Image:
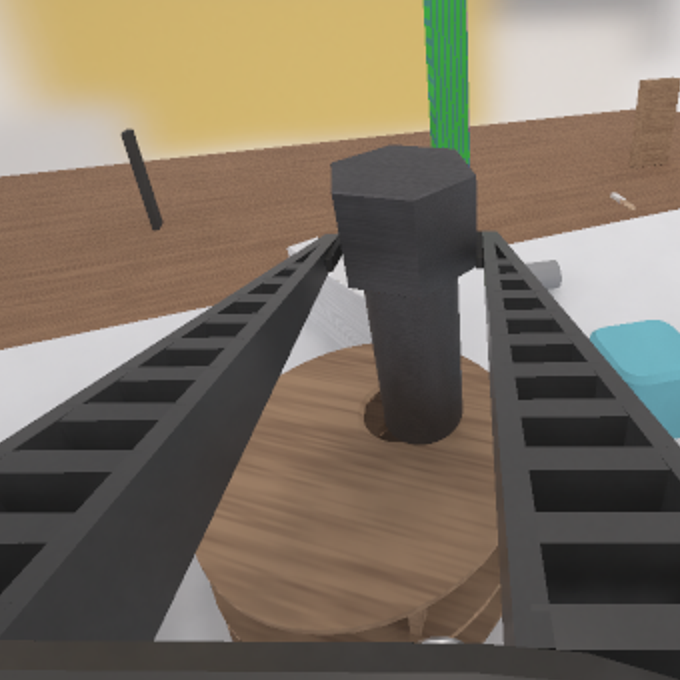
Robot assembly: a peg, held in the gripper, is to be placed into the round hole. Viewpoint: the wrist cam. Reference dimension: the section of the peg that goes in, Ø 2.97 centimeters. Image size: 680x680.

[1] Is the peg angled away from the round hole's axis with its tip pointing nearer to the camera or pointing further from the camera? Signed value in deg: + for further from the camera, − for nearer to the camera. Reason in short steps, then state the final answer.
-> Tip at (423, 410)
50 mm back along its center line: (413, 305)
If it were straight, that would be at (414, 297)
The difference has a component of 7.5 px nearer to the camera
At about 1.62 px/mm, that's 7.5 / 1.62 = 4.6 mm
Its back end leans asin(4.6 / 50) = 5° that way, so its tip points further from the camera
Answer: 5

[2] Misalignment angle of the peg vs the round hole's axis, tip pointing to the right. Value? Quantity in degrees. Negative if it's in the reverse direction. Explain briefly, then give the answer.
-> Tip at (423, 410)
50 mm back along its center line: (413, 305)
If it were straight, that would be at (414, 297)
The difference has a component of 2.1 px to the left
At about 3.05 px/mm, that's 2.1 / 3.05 = 0.7 mm
Its back end leans asin(0.7 / 50) = 1° that way, so its tip points to the right
Answer: 1

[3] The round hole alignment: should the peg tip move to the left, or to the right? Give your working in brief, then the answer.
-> Tip at (423, 410), round hole at (403, 407)
Gap along the axis ≈ 3.1 mm
Pushed straight in, it lands at (424, 416)
Its miss has a component of 20.2 px to the right
Scale that way ≈ 2.61 px/mm
Offset = 20.2 / 2.61 = 7.7 mm
Answer: left

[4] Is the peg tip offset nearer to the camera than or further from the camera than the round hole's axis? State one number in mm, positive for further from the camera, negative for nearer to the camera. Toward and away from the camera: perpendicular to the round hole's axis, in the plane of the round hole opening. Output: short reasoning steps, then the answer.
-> Tip at (423, 410), round hole at (403, 407)
Gap along the axis ≈ 3.1 mm
Pushed straight in, it lands at (424, 416)
Its miss has a component of 11.3 px nearer to the camera
Scale that way ≈ 1.94 px/mm
Offset = 11.3 / 1.94 = 5.8 mm
Answer: -5.8

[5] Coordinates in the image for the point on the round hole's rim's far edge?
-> (401, 380)

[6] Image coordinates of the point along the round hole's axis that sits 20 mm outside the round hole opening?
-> (398, 367)
